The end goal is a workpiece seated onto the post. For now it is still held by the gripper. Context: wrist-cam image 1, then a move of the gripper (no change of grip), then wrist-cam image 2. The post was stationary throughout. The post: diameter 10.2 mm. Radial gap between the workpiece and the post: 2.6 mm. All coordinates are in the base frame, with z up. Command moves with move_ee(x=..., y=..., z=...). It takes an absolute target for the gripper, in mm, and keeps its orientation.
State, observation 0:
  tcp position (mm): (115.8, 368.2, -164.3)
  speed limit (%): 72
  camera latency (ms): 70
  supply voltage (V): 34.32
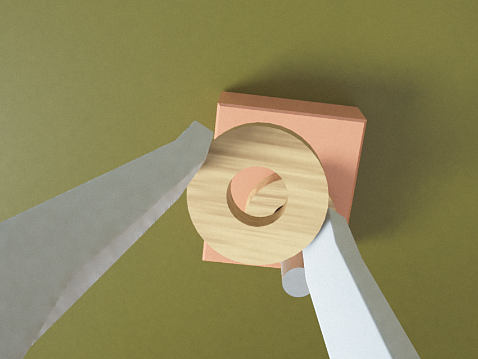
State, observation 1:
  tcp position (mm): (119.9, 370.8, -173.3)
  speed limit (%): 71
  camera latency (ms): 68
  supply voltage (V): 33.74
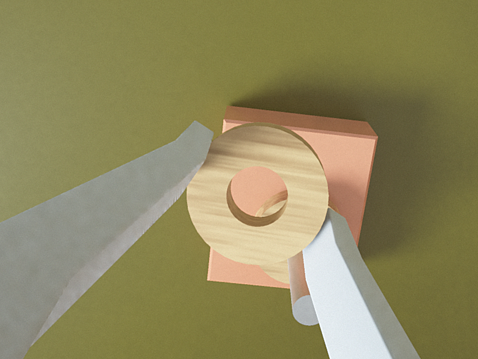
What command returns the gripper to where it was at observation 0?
move_ee(x=115.8, y=368.2, z=-164.3)
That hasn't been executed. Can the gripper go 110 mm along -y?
move_ee(x=119.9, y=260.8, z=-173.3)
